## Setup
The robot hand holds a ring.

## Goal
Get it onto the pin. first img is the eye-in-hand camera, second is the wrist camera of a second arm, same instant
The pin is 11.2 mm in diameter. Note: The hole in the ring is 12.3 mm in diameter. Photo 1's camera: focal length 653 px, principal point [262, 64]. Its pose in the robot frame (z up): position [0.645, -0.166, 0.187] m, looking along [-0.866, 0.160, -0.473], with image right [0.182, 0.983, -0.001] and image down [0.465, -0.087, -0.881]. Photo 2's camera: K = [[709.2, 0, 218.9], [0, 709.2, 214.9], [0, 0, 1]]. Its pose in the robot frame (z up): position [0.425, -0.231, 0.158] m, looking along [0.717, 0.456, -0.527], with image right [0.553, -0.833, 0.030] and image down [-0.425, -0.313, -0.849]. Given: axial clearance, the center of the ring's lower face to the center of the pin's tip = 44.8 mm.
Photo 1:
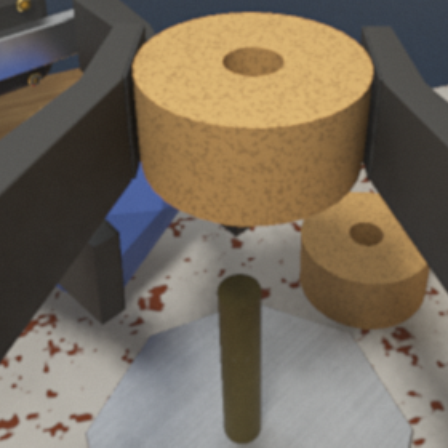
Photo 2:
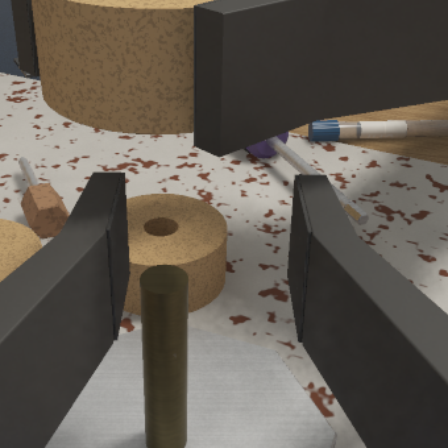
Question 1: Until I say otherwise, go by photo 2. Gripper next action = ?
Move the ring 4.8 mm toward the viewer. Then slide it straight on.
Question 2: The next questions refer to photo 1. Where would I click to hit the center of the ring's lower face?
[252, 151]
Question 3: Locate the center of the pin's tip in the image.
[239, 290]
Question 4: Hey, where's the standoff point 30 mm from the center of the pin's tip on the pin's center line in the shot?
[237, 196]
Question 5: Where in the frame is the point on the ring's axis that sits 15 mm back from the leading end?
[252, 91]
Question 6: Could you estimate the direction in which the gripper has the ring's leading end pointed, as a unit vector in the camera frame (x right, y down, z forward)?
[-0.02, 0.88, 0.48]
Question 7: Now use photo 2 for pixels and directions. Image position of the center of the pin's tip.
[164, 278]
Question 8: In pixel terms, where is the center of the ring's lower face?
[160, 87]
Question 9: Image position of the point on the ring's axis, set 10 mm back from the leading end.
[159, 38]
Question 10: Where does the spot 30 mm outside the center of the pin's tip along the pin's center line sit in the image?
[162, 163]
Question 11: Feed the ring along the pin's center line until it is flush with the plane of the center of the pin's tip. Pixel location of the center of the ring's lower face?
[163, 266]
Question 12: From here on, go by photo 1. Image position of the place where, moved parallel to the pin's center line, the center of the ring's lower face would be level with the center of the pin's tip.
[253, 300]
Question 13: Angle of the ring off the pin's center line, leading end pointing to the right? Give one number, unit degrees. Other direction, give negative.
-1
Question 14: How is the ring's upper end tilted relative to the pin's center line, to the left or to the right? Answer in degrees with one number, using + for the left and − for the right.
-1
